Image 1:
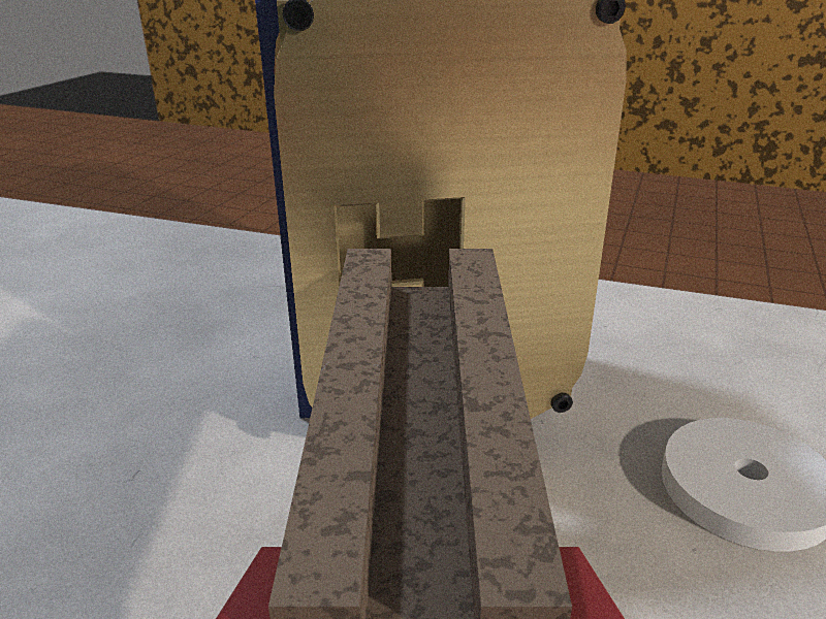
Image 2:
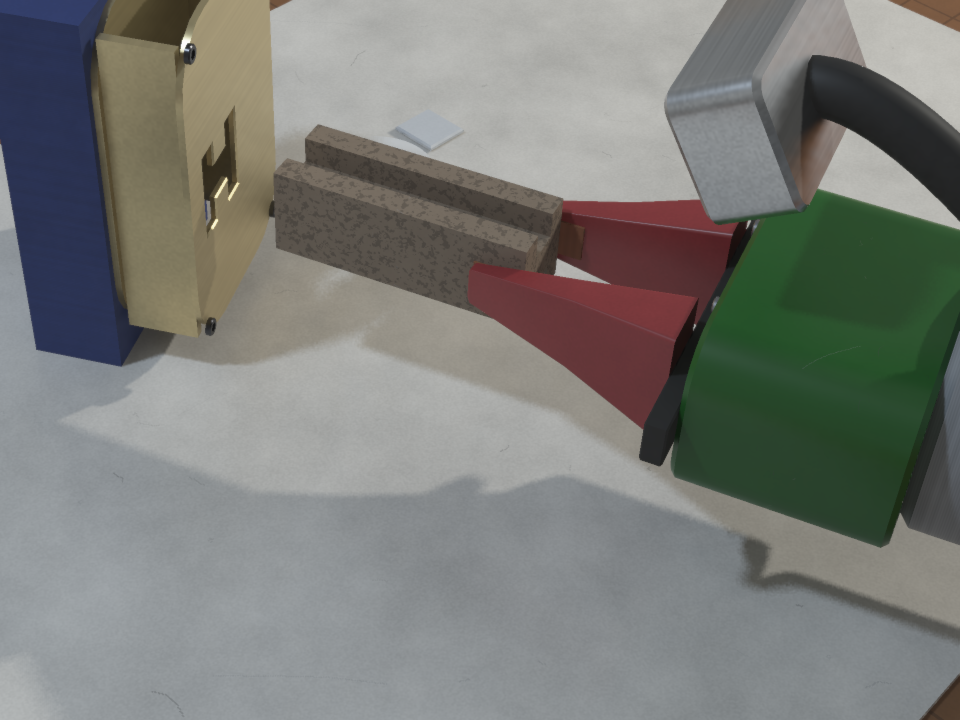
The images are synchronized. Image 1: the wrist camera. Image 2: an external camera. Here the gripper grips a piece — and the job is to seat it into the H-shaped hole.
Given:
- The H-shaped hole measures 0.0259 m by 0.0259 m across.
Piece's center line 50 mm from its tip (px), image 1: (420, 514)
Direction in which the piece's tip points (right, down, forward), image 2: [-0.92, -0.31, 0.26]
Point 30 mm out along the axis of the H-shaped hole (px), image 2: (325, 191)
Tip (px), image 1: (420, 311)
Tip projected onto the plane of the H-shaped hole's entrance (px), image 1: (401, 261)
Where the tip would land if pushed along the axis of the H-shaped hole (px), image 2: (221, 172)
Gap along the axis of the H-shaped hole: 22 mm
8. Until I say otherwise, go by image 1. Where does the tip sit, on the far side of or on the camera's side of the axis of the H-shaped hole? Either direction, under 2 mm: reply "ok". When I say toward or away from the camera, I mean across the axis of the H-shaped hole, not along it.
ok
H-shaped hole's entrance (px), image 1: (401, 261)
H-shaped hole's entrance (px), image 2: (221, 171)
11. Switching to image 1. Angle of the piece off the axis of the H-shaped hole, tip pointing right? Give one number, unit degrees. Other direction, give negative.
+10
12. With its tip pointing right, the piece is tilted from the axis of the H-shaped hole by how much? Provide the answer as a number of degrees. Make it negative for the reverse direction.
+10
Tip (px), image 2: (296, 186)
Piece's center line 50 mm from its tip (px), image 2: (463, 238)
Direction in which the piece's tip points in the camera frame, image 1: [0.00, -0.49, 0.87]
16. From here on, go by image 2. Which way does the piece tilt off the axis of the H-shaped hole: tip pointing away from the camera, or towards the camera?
Away
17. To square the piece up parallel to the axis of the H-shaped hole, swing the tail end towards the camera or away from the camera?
Away
